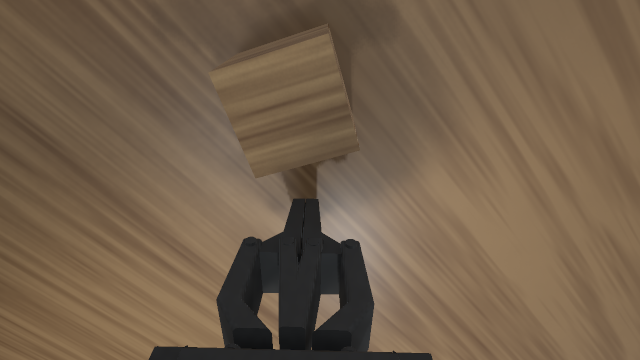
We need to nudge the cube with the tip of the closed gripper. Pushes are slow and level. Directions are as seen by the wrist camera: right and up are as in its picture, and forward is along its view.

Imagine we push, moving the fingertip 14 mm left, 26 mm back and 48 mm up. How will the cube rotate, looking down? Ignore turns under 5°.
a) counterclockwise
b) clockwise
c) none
b

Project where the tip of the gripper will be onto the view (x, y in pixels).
[272, 116]

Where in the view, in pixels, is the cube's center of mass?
[293, 97]
